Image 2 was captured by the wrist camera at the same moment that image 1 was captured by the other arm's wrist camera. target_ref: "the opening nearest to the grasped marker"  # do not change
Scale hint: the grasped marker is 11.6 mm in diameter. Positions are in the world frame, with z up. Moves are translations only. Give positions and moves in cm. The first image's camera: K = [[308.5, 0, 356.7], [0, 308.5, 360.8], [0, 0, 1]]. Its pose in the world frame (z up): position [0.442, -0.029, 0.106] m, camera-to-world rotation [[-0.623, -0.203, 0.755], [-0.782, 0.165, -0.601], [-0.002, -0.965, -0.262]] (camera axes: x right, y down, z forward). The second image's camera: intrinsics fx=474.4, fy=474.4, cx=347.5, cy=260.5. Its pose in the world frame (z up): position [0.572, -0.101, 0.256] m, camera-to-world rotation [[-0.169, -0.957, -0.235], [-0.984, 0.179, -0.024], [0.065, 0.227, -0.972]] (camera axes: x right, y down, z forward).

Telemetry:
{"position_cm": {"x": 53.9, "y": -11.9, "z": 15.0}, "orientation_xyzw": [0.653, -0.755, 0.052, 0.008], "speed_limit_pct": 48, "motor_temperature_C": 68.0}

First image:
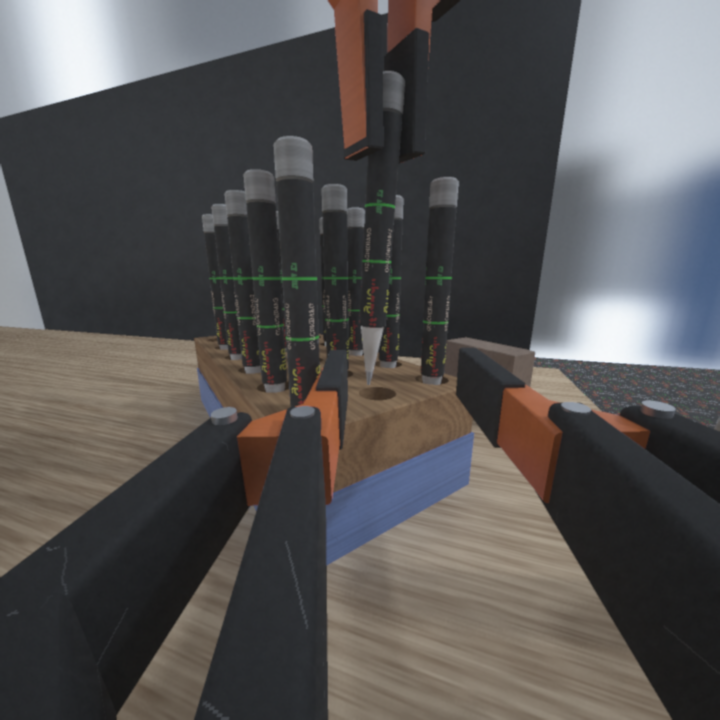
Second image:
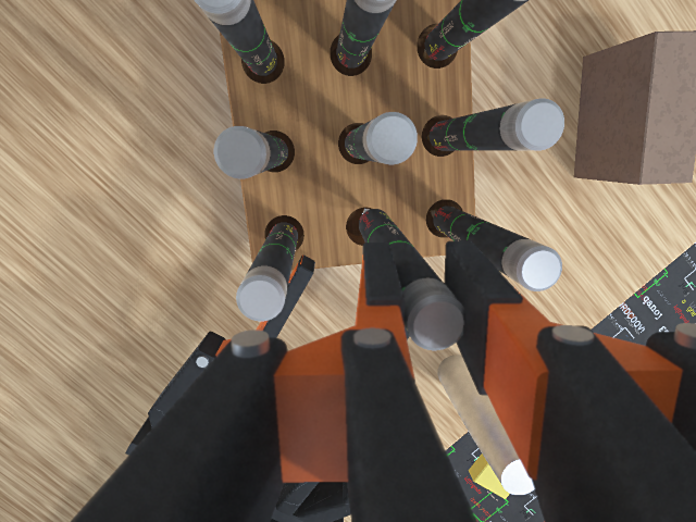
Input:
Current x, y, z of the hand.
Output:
{"x": 53.9, "y": -11.9, "z": 15.0}
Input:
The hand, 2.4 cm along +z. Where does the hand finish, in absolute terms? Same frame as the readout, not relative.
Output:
{"x": 53.9, "y": -11.9, "z": 17.4}
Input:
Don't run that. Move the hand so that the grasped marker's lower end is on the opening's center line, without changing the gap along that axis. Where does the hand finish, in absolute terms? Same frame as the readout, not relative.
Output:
{"x": 53.2, "y": -11.8, "z": 15.0}
